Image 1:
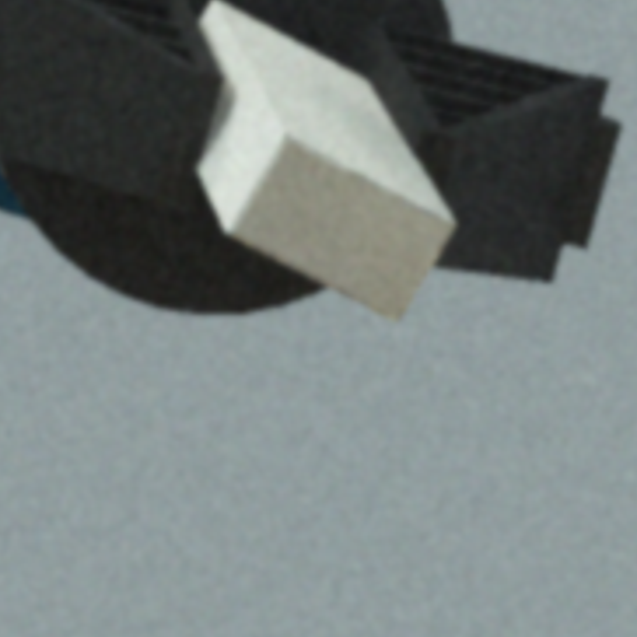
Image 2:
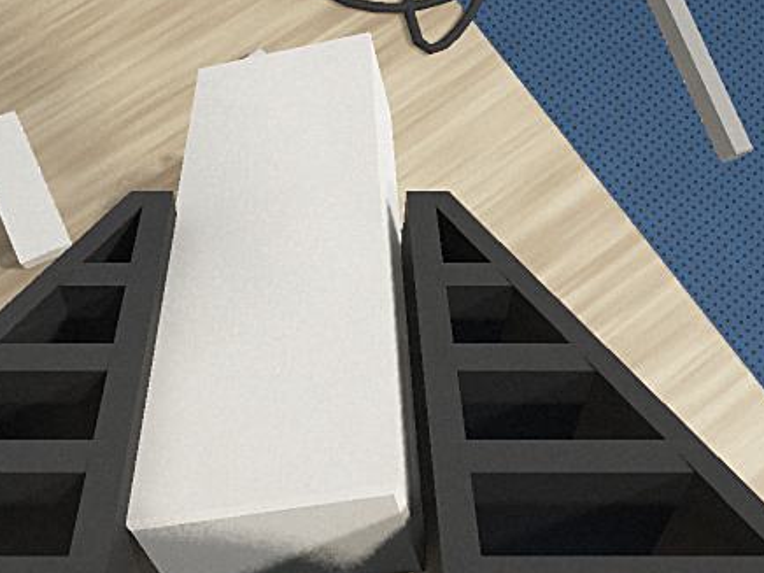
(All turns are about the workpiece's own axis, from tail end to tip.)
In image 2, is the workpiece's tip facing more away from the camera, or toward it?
Away

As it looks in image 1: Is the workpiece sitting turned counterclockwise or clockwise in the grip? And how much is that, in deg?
Clockwise, 14°

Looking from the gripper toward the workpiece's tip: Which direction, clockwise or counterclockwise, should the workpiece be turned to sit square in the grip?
Clockwise
